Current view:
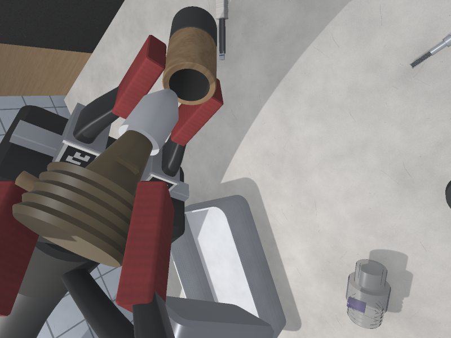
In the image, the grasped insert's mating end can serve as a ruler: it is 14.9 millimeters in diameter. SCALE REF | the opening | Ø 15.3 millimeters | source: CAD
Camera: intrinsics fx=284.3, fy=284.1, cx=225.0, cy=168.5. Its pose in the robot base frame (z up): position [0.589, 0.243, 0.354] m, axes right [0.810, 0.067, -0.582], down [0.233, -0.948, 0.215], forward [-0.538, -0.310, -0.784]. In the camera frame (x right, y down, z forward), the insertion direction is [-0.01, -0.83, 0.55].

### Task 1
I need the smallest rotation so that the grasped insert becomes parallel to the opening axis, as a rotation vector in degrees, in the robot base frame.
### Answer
[7, 16, 10]
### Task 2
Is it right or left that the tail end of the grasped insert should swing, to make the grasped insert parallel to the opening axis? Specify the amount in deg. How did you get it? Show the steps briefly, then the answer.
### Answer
Leading end at (170,95)
50 mm back along its center line: (94,205)
If it were straight, that would be at (153,216)
The difference has a component of 61.6 px left
At about 3.65 px/mm, that's 61.6 / 3.65 = 16.9 mm
Its tail end leans asin(16.9 / 50) = 20° that way, so its leading end points right
So: Right, 20°
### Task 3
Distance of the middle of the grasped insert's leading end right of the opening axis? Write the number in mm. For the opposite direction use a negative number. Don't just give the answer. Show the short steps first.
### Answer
Leading end at (170,95), opening at (189,85)
Gap along the axis ≈ 1.6 mm
Pushed straight in, it lands at (170,92)
Its miss has a component of 17.9 px left
Scale that way ≈ 2.67 px/mm
Offset = 17.9 / 2.67 = 6.7 mm
So: -6.7
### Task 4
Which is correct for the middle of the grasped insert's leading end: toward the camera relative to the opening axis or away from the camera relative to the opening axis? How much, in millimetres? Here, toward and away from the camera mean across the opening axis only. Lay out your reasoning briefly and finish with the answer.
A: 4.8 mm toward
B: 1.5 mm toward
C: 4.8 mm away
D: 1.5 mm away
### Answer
Leading end at (170,95), opening at (189,85)
Gap along the axis ≈ 1.6 mm
Pushed straight in, it lands at (170,92)
Its miss has a component of 9.8 px away from the camera
Scale that way ≈ 2.03 px/mm
Offset = 9.8 / 2.03 = 4.8 mm
So: C
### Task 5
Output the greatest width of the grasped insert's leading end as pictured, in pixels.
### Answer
17 px
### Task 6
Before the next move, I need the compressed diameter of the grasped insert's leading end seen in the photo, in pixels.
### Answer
10 px
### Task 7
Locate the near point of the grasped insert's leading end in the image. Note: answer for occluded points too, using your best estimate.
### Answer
(170,89)
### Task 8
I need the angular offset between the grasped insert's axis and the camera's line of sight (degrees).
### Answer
50°
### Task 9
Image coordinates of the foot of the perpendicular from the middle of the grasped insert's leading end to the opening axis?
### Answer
(189,88)
